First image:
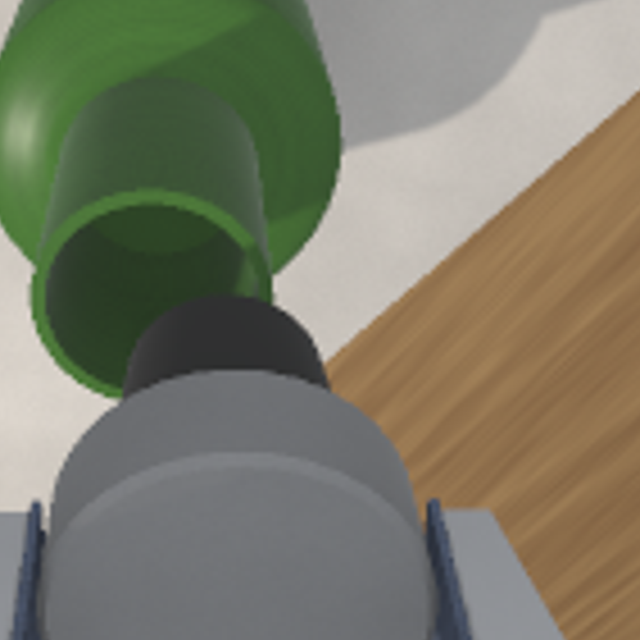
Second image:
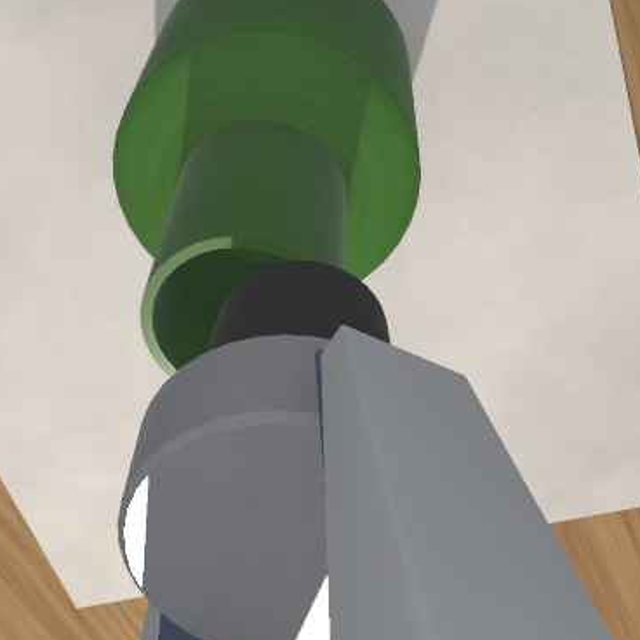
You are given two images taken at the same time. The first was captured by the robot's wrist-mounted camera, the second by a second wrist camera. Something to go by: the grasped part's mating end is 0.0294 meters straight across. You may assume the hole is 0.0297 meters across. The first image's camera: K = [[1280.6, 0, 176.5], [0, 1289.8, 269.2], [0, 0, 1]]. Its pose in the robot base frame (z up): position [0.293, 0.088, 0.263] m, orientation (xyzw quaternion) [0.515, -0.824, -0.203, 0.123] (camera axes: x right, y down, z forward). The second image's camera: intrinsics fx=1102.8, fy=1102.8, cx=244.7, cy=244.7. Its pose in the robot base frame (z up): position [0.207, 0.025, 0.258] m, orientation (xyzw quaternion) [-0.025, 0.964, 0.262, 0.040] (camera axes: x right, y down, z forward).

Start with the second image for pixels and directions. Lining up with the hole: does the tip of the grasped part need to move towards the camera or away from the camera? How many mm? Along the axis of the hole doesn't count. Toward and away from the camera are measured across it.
away, 7 mm
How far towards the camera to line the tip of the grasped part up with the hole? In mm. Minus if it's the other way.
-7
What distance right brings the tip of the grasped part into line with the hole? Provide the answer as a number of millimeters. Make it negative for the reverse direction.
-10
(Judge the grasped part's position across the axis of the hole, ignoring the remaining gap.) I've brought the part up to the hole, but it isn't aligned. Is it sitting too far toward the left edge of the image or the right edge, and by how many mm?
The right edge, 10 mm
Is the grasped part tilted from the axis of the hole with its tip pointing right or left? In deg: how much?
left, 0.3°
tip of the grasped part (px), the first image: [225, 381]
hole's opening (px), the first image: [151, 302]
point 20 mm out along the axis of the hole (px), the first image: [148, 380]
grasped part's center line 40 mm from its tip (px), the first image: [235, 587]
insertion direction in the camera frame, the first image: [0.01, -0.46, 0.89]
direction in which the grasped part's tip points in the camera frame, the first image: [0.01, -0.47, 0.88]
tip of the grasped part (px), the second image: [302, 332]
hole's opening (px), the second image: [240, 325]
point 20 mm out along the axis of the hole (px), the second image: [228, 400]
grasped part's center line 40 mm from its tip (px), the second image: [289, 519]
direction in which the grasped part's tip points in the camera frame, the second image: [0.08, -0.51, 0.86]
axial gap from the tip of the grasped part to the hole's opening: 10 mm
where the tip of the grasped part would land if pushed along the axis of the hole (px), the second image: [304, 298]
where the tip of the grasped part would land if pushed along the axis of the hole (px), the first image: [223, 343]
